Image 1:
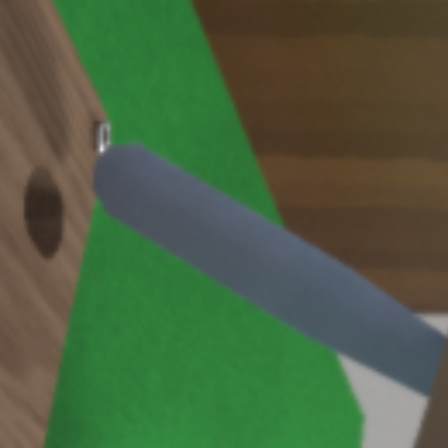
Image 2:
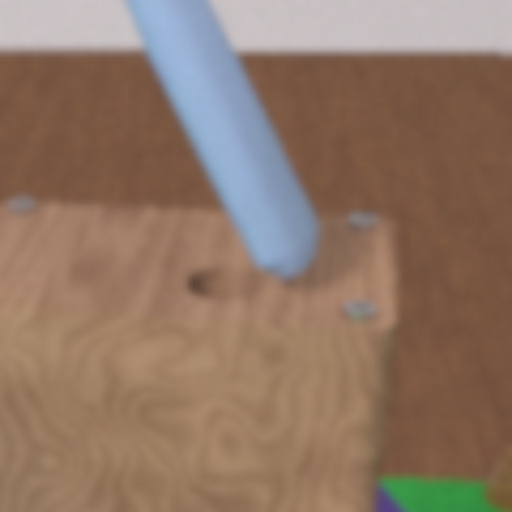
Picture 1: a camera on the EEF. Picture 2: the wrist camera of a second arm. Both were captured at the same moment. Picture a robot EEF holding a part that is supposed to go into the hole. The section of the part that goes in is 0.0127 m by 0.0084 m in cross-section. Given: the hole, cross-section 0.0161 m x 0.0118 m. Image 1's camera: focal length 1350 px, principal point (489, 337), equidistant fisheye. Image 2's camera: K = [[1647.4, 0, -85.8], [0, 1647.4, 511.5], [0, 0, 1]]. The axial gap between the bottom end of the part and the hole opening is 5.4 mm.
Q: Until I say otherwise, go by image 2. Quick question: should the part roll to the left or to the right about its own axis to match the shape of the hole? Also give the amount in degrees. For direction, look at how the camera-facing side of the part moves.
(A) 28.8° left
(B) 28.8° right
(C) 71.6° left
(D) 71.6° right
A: B
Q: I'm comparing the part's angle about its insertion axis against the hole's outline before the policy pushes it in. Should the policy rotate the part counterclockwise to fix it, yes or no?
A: Yes.
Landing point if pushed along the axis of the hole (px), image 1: (71, 167)
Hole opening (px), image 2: (224, 283)
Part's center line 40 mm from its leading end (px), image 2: (182, 35)
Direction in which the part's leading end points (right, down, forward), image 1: [-0.85, -0.50, 0.19]
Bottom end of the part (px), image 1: (103, 167)
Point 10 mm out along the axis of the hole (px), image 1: (107, 214)
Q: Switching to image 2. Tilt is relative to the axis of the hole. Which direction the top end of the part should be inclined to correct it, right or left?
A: It should be inclined to the right.
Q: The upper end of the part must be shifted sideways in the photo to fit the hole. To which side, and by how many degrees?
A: Right, 28.4°
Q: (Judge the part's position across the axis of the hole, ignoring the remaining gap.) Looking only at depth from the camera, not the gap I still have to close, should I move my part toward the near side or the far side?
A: Toward the far side.
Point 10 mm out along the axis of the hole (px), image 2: (228, 223)
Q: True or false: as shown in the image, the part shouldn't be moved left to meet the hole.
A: False
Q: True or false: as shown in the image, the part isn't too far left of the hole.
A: True
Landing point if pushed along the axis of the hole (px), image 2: (294, 298)
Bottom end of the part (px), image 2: (296, 265)
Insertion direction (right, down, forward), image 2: [0.03, 0.89, 0.45]
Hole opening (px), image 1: (44, 212)
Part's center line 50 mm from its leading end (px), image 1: (372, 329)
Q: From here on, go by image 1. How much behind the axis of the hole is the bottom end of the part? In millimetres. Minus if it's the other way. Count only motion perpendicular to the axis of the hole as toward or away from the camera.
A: 10
